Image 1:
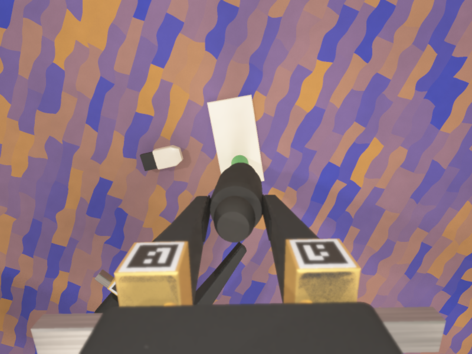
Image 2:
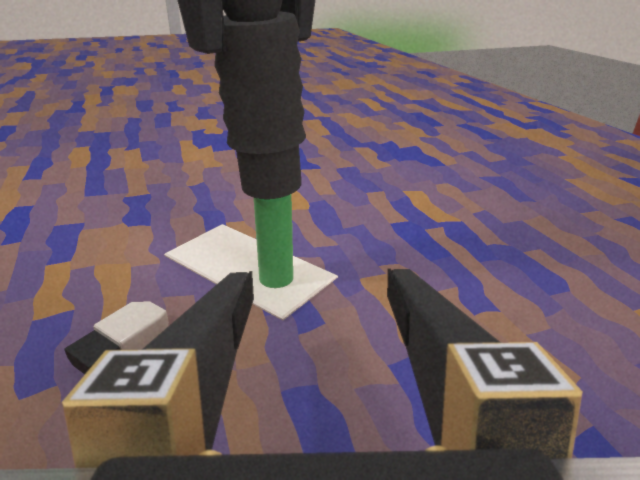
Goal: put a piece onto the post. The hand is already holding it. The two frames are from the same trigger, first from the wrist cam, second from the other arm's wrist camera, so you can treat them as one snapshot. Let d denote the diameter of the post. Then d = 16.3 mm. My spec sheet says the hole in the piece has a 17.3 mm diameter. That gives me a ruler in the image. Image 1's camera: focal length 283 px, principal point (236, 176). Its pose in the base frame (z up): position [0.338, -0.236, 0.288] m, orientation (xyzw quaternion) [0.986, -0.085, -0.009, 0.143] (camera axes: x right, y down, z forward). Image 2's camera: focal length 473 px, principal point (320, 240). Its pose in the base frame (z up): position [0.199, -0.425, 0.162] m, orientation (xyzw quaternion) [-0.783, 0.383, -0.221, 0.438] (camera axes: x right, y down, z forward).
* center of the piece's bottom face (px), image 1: (240, 178)
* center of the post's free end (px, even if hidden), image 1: (240, 176)
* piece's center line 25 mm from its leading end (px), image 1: (239, 188)
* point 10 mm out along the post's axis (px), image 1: (241, 180)
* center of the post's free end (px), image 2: (272, 192)
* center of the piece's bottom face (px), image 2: (271, 185)
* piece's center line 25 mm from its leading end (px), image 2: (265, 128)
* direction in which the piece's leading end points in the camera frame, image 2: [0.04, 0.83, 0.55]
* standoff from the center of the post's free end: 0.37 cm
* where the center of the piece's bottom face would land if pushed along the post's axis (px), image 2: (272, 193)
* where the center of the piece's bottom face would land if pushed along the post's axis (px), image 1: (240, 176)
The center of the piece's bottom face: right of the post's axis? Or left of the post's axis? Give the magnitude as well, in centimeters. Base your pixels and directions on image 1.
0.01 cm left
